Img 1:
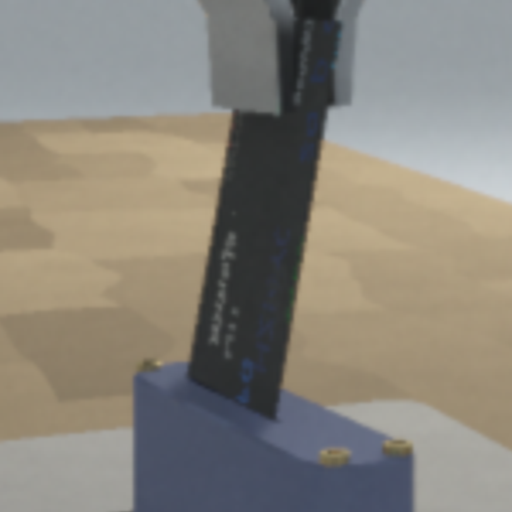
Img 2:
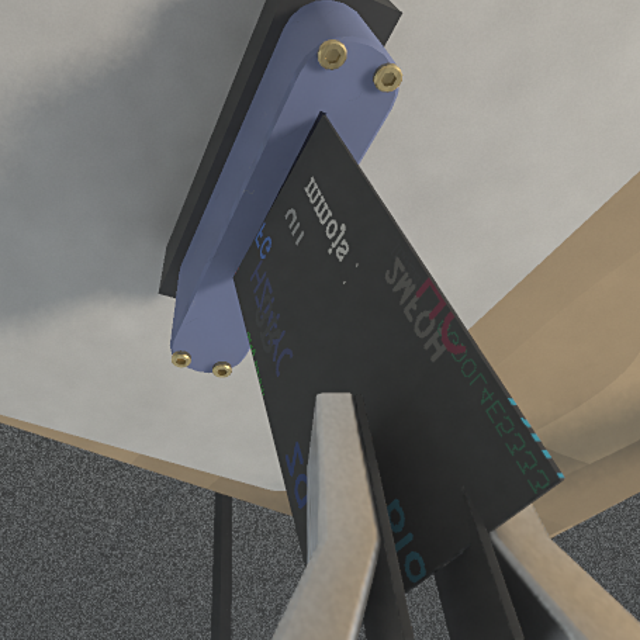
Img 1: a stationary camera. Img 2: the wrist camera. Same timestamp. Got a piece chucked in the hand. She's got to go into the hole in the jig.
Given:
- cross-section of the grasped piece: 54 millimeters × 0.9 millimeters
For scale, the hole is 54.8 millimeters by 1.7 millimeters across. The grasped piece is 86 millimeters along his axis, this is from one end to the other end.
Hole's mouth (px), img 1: [230, 398]
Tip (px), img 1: [228, 397]
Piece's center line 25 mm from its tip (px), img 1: [248, 285]
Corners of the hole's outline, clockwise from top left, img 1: [183, 377], [190, 376], [282, 420], [274, 421]
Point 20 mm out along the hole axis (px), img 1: [229, 308]
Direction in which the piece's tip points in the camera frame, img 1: [-0.16, 0.98, -0.12]
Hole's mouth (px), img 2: [275, 204]
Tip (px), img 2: [274, 204]
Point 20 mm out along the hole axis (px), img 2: [281, 251]
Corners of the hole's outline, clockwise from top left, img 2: [318, 113], [325, 115], [240, 278], [235, 276]
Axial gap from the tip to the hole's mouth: 0.2 mm
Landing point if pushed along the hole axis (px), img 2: [274, 203]
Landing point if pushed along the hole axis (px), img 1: [228, 398]
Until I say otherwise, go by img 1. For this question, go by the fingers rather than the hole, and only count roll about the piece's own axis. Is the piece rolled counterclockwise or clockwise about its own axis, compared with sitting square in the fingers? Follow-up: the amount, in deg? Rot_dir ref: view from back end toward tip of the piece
Clockwise, 24°
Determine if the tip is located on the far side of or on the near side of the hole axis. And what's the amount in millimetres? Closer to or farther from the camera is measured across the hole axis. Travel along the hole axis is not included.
Near side, 0.2 mm
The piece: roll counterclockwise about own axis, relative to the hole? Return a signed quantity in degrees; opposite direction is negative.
-2
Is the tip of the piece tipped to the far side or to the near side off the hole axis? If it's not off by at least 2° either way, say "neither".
Near side
